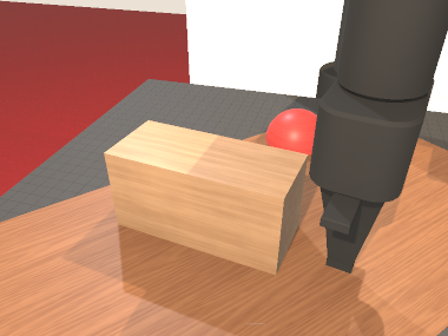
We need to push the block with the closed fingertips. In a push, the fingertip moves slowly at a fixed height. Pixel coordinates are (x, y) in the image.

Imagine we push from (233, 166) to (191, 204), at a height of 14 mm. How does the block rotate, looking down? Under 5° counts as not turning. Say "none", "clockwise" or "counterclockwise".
counterclockwise
